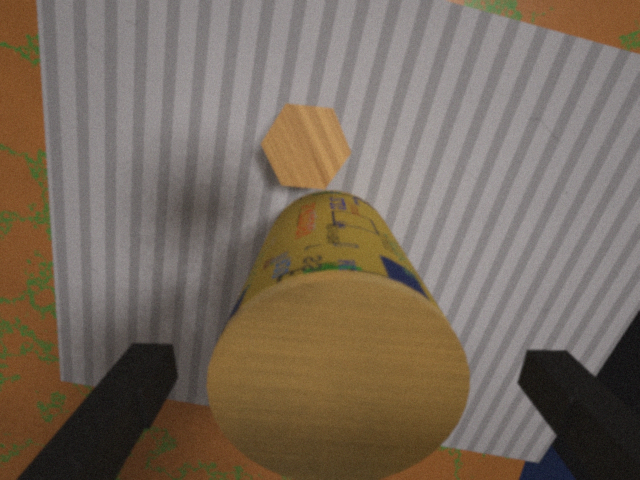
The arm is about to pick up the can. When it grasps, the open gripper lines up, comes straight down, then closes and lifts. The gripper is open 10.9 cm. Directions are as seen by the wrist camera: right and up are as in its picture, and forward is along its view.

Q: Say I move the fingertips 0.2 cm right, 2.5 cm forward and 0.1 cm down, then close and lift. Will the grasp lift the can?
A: Yes.

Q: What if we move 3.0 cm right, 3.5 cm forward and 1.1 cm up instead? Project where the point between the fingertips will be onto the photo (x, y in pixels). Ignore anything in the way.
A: [411, 306]

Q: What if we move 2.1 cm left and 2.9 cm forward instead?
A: [290, 335]

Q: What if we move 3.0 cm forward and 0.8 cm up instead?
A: [342, 316]
